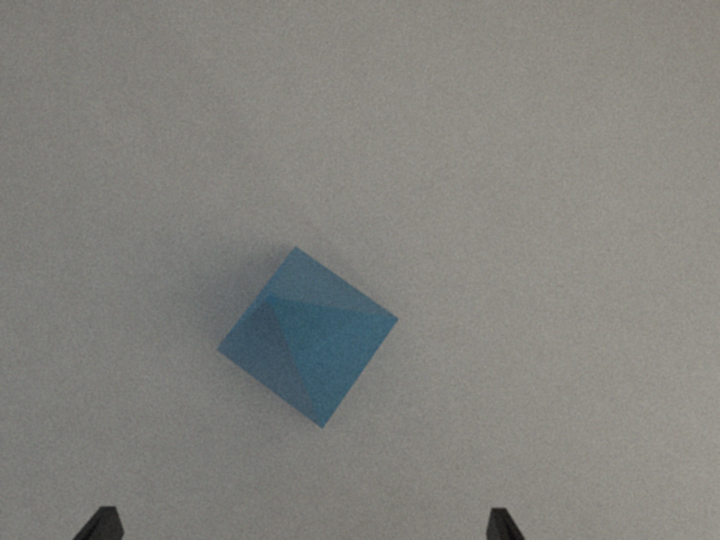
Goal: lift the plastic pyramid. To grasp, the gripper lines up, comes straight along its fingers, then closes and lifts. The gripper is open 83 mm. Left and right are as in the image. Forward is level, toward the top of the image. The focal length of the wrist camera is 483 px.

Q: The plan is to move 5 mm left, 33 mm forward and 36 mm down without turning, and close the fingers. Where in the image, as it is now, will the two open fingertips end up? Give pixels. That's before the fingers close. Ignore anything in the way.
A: (167, 370) and (433, 372)

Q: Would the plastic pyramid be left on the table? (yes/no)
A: yes
